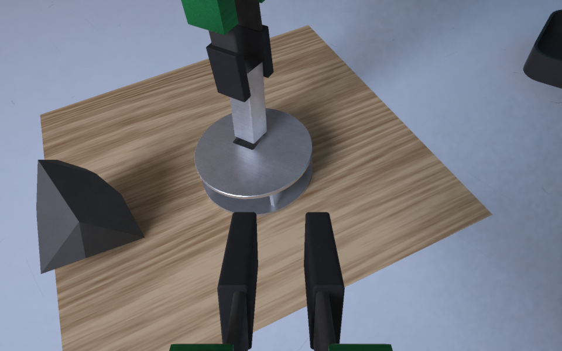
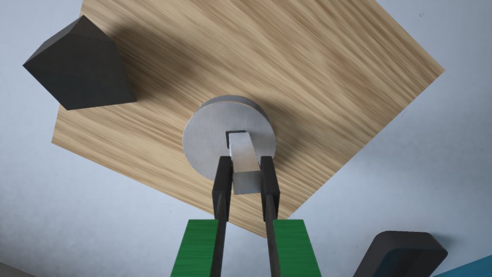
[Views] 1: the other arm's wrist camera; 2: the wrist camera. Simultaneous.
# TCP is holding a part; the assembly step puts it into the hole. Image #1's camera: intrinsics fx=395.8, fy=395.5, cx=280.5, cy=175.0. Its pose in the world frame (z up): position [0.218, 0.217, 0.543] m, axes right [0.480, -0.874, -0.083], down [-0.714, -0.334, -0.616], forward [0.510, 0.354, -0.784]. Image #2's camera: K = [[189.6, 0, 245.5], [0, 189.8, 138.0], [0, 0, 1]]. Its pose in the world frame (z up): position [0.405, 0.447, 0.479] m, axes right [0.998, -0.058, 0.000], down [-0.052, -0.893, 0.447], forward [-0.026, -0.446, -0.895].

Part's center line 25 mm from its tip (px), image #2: [241, 155]
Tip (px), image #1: [250, 133]
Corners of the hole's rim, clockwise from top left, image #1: [245, 126], [265, 133], [253, 150], [232, 142]
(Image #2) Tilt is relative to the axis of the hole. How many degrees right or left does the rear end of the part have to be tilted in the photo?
7° left.
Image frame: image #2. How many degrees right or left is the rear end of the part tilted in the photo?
7° right.
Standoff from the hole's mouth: 3.4 mm
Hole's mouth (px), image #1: [249, 138]
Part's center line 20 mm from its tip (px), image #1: [248, 113]
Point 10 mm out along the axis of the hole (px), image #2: [235, 144]
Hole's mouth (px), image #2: [236, 139]
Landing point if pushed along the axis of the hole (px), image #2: [239, 140]
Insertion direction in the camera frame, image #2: [0.00, -0.45, 0.89]
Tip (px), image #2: [239, 141]
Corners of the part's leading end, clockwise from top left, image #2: [228, 133], [249, 132], [248, 149], [229, 151]
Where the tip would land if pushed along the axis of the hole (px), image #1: [251, 136]
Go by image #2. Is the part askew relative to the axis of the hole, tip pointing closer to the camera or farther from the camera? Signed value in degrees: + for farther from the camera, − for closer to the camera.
1
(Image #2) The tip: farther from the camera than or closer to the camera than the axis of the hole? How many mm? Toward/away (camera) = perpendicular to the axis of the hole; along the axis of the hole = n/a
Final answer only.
0.2 mm farther
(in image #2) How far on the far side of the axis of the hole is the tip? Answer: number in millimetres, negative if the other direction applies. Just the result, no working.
0.2
